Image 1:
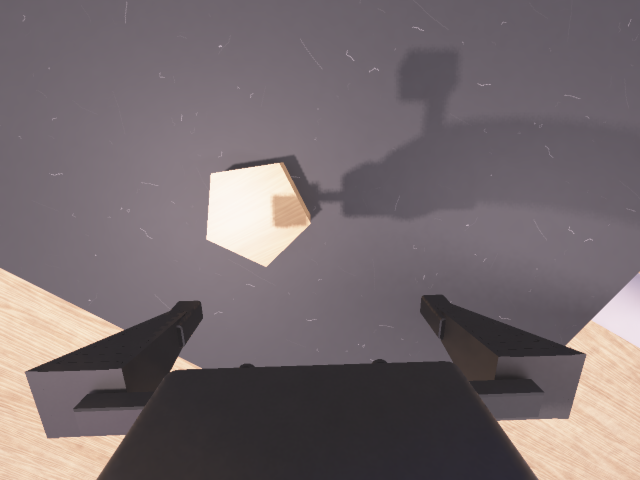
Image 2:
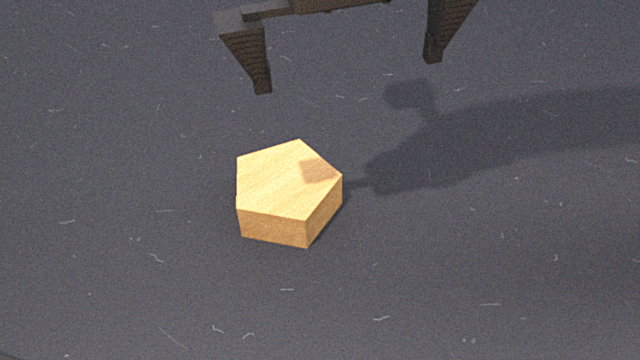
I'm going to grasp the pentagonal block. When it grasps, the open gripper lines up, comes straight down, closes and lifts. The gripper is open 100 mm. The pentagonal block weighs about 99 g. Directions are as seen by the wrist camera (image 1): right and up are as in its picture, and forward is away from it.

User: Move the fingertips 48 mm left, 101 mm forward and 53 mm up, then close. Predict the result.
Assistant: It's held firmly, and lifts cleanly.

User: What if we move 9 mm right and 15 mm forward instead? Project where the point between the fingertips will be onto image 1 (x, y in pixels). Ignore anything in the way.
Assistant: (330, 300)

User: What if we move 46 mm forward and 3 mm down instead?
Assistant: (314, 293)

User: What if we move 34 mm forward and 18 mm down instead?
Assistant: (314, 325)

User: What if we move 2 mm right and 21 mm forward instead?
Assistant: (317, 298)

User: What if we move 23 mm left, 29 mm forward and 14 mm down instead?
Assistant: (272, 320)

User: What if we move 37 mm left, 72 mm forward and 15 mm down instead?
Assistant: (263, 305)

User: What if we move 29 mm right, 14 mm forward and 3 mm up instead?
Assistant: (371, 294)

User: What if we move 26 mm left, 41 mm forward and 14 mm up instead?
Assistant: (271, 268)
